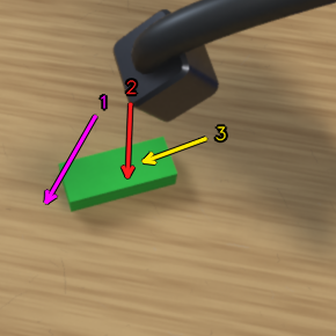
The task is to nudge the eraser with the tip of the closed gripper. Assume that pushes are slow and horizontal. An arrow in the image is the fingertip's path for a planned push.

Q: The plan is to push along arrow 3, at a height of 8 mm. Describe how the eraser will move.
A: It slides along with almost no turn.
